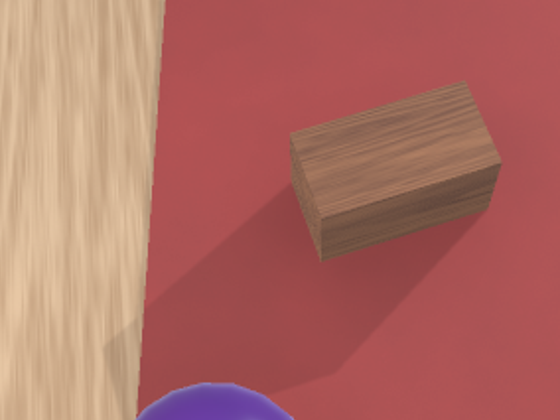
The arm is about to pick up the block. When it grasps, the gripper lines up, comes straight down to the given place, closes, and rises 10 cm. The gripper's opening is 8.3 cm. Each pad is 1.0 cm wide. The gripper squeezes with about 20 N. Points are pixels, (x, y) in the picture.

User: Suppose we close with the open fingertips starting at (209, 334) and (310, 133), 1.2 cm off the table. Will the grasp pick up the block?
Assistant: No
